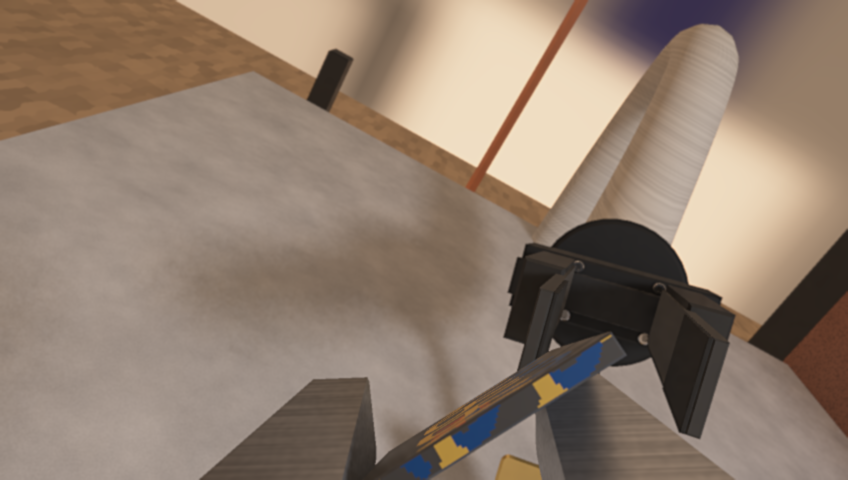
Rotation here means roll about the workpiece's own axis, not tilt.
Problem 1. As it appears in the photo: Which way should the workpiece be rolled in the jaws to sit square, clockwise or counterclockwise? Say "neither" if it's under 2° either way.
clockwise
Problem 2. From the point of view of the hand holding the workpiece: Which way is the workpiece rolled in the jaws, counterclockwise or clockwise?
counterclockwise
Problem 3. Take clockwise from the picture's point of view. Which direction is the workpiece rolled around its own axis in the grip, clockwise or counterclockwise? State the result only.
counterclockwise
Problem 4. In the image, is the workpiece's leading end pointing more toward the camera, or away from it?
away
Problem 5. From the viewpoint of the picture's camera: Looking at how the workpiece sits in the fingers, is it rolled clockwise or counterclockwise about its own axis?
counterclockwise
